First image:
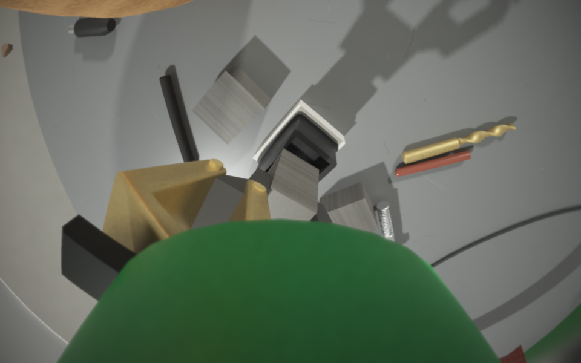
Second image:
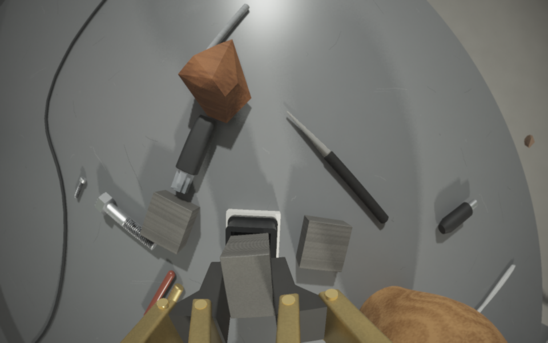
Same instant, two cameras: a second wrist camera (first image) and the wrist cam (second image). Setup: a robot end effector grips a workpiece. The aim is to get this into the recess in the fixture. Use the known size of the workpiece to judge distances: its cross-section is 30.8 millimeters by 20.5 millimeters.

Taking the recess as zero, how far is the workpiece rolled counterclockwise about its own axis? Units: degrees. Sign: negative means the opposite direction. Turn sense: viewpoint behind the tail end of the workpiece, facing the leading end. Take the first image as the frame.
+8

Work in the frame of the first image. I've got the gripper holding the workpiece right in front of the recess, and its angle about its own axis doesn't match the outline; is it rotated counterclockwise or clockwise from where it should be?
It's rotated 8° counterclockwise from where it should be.

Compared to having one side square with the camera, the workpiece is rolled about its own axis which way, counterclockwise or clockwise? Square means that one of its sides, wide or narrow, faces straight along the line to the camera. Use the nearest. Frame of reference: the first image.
Clockwise
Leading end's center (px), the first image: (285, 180)
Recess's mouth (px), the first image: (293, 171)
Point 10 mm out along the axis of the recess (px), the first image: (291, 181)
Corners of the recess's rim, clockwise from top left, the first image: (296, 136), (330, 164), (290, 201), (258, 178)
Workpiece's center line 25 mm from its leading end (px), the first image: (277, 211)
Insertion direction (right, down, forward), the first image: [0.11, -0.53, 0.84]
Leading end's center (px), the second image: (252, 260)
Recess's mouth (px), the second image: (250, 259)
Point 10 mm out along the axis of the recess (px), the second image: (249, 266)
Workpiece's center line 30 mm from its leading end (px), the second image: (249, 284)
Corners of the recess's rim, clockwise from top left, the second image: (230, 231), (270, 233), (268, 285), (230, 283)
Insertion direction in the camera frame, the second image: [-0.04, 0.00, 1.00]
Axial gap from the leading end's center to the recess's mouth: 8 mm
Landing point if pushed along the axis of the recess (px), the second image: (253, 255)
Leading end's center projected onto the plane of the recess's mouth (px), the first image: (287, 172)

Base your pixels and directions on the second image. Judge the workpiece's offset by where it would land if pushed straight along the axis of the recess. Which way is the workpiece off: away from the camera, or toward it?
toward

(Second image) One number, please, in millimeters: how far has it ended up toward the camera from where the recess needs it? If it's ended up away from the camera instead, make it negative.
+3 mm
